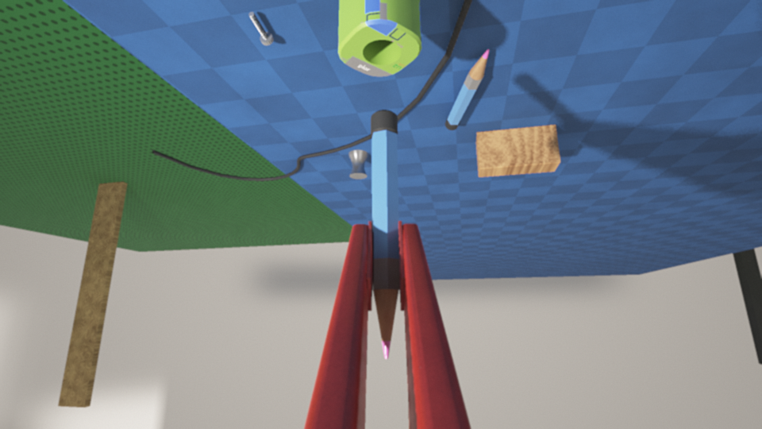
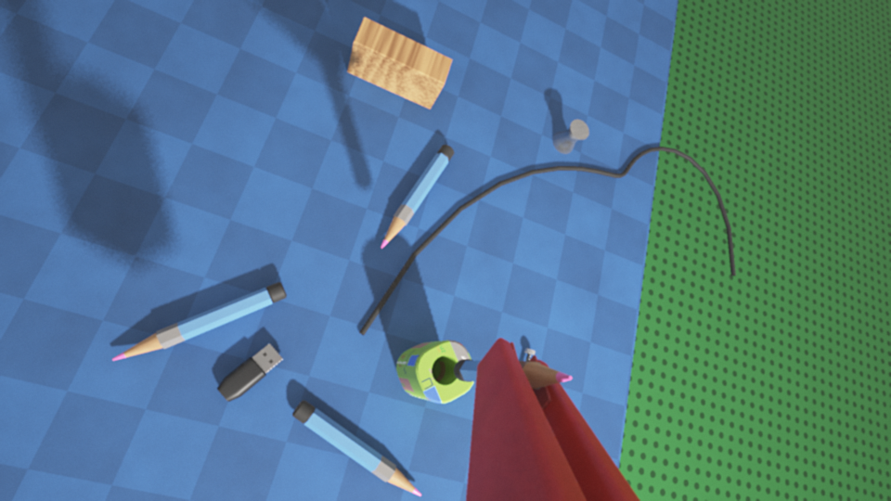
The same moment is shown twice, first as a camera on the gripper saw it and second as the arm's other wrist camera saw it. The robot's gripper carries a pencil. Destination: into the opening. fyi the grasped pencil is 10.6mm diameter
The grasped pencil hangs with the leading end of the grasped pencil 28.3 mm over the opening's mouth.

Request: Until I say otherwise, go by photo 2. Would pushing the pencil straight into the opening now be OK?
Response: Yes. It's lined up and straight, so guide it straight in.
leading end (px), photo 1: (384, 115)
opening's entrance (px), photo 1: (381, 53)
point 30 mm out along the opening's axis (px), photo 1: (382, 118)
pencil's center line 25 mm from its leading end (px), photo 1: (384, 174)
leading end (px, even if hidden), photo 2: (463, 370)
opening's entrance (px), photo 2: (445, 370)
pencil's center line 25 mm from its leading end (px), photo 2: (483, 371)
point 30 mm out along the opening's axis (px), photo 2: (465, 371)
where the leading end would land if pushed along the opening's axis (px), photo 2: (444, 369)
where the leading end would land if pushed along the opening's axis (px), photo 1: (383, 53)
